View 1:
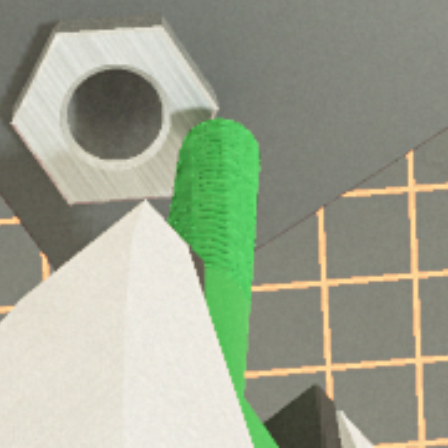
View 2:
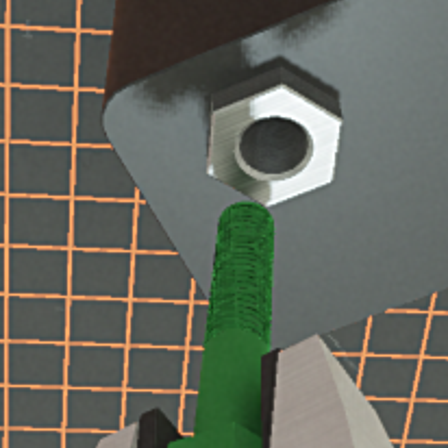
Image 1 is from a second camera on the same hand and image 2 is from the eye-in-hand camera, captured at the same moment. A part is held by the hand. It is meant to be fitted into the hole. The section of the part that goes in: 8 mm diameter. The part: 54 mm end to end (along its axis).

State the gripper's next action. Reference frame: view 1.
Swing the part's tail end 7° right and 5° towards the camera, pivoting on its tip. Move the part 9.8 mm left and 3.4 mm towards the camera. Then push it straight in.
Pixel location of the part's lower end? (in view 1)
(220, 154)
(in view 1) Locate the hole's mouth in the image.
(115, 117)
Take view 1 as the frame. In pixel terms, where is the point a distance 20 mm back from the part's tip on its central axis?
(208, 256)
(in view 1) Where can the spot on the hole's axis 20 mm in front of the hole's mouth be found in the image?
(116, 193)
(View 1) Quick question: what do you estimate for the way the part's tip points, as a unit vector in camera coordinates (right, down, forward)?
[0.06, -0.27, 0.96]
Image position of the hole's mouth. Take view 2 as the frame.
(274, 148)
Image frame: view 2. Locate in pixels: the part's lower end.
(246, 224)
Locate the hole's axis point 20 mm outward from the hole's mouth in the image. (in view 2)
(282, 243)
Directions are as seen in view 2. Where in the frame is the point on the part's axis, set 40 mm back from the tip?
(231, 421)
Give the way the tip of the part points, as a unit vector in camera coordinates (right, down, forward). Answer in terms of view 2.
[0.02, -0.34, 0.94]
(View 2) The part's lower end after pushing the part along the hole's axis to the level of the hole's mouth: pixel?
(245, 205)
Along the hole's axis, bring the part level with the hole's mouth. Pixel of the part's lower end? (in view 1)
(217, 139)
